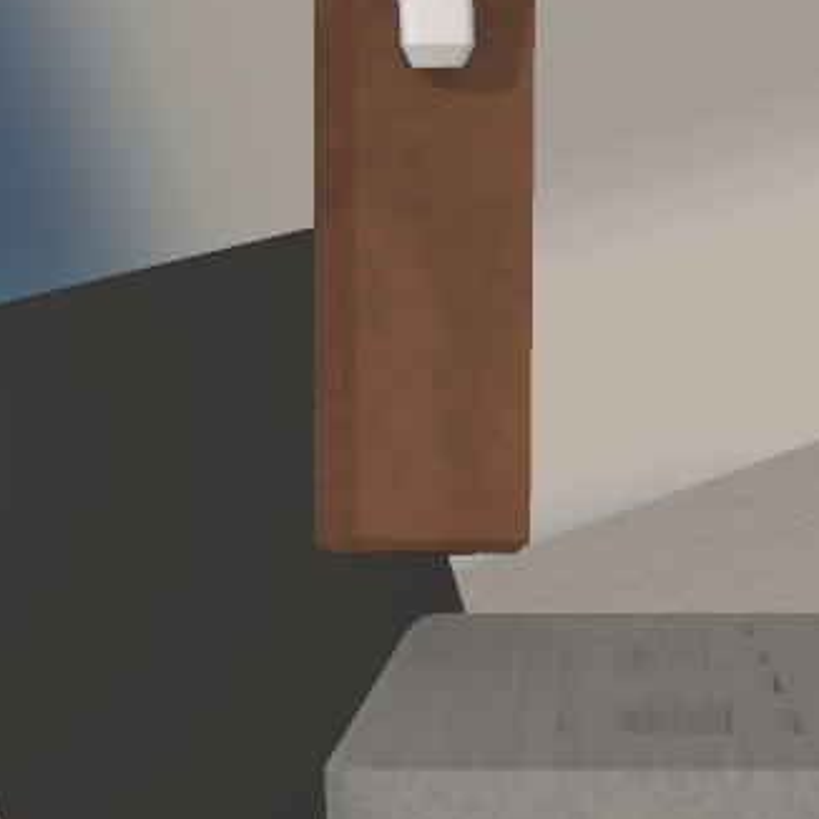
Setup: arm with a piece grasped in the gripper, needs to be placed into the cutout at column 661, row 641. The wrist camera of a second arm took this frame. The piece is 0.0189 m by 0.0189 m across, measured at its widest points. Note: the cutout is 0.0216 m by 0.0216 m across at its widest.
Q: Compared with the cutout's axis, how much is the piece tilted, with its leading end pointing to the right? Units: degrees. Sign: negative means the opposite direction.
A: -1
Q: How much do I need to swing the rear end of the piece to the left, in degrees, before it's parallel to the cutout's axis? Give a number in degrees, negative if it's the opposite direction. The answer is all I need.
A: 1
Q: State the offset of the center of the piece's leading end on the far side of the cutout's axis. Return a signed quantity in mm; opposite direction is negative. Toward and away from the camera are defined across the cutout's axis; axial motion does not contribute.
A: 1.5
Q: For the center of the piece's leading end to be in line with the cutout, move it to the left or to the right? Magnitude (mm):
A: 26.7 mm right
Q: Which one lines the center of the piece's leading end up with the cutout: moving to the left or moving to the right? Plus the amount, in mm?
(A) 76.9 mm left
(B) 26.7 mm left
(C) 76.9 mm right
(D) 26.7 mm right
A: D
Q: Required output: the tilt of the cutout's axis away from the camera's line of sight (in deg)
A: 77
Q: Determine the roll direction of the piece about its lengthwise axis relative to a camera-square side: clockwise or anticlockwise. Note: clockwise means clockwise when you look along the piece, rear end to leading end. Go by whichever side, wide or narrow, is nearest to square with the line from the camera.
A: Anticlockwise
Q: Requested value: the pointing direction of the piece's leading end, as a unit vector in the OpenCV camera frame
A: [-0.01, 1.00, 0.06]
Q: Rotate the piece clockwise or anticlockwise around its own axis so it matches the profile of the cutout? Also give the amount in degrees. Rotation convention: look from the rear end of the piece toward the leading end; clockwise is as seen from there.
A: 24° clockwise
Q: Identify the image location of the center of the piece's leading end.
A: [418, 553]
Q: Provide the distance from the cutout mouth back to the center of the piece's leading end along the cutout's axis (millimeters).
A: 9.9
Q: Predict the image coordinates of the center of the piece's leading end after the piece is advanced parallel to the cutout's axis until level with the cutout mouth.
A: [421, 640]
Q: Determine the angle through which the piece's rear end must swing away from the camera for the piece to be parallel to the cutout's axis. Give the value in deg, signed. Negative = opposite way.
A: -11
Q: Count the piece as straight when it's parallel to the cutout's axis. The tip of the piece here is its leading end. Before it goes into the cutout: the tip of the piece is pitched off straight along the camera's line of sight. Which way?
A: Toward the lens
